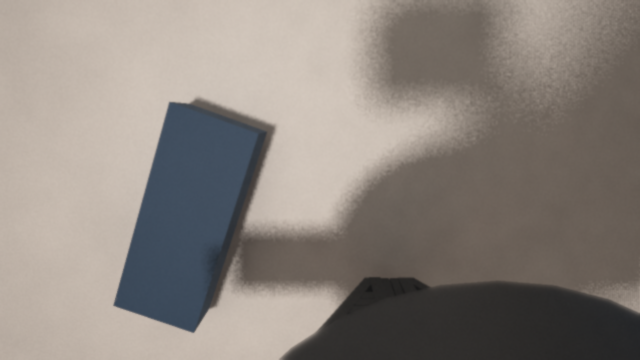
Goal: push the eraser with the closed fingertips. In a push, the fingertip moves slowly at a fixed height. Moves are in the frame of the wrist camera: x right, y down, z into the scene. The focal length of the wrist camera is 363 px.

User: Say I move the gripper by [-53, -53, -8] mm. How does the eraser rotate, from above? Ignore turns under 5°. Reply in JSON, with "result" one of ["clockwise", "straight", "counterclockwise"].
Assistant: {"result": "counterclockwise"}

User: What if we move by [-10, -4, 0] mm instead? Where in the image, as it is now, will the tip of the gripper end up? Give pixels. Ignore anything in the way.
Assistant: [353, 273]

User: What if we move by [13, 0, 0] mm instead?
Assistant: [435, 286]

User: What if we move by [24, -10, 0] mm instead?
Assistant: [472, 250]

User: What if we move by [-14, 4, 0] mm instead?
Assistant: [339, 302]
